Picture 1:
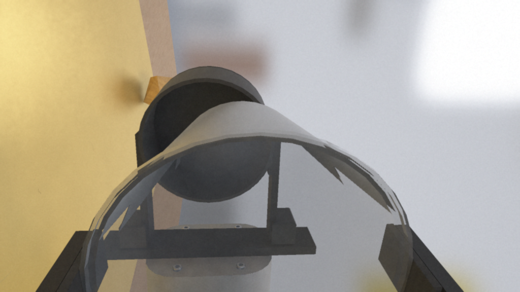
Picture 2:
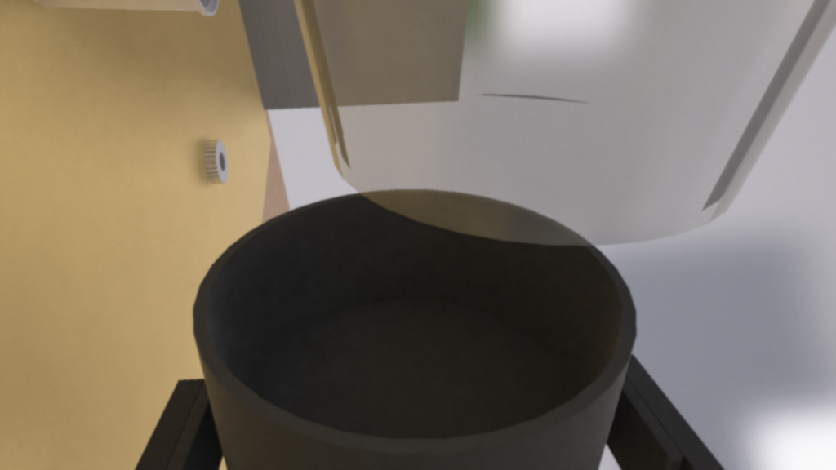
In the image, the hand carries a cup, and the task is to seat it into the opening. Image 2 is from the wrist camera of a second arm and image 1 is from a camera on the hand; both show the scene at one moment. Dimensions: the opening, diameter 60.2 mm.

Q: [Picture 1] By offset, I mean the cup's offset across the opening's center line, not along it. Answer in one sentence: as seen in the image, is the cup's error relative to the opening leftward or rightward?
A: Its error is rightward.
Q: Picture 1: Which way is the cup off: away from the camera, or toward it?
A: toward
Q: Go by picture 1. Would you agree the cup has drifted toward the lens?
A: Yes
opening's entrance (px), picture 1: x=208, y=145
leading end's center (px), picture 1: x=241, y=161
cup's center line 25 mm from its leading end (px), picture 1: x=244, y=192
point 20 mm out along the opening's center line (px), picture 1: x=205, y=164
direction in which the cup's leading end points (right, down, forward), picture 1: [-0.09, -0.39, 0.91]
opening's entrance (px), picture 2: x=415, y=276
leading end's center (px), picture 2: x=524, y=149
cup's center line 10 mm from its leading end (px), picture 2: x=533, y=75
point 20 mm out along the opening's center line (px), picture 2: x=418, y=151
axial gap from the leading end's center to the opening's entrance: 20 mm
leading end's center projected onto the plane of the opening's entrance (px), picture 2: x=509, y=268
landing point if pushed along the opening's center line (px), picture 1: x=239, y=143
